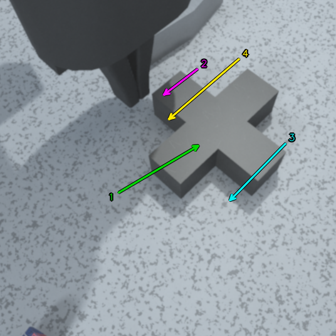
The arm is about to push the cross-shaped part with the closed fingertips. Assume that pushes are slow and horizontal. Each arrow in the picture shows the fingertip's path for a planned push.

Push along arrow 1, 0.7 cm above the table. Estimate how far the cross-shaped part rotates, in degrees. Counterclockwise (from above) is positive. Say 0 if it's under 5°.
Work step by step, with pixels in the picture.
The push goes from (118, 192) to (198, 145).
In the picture, it goes mostly right.
The center of mass is at (215, 131). Projected to the push's height, it's at (214, 135).
The push's line passes through the center of mass.
Pushing right, through the center of mass, slides it with almost no turn.
Answer: 0
